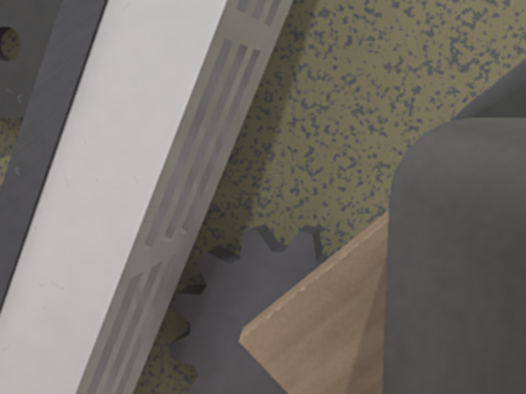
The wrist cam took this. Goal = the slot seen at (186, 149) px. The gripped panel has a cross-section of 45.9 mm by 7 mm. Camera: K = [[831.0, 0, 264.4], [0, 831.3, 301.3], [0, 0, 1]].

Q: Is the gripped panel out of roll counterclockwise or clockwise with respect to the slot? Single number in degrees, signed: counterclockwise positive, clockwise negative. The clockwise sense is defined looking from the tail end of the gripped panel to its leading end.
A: +3

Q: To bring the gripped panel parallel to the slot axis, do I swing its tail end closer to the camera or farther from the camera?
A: Closer

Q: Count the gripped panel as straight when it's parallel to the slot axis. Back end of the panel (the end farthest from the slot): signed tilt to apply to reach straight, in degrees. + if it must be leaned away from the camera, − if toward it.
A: -15°

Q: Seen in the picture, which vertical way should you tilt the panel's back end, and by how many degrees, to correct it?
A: Up, 23°

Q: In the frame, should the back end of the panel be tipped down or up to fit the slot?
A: up

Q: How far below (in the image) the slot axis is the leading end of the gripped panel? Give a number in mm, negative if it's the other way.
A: +10

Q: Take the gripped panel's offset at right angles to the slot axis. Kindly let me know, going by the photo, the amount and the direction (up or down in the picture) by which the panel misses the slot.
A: Down, 10 mm
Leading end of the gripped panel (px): x=322, y=267
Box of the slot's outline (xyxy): [140, 38, 233, 253]
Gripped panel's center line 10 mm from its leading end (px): x=354, y=303
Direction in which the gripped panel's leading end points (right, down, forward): [-0.67, -0.72, -0.19]
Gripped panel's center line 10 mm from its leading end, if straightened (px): x=367, y=288
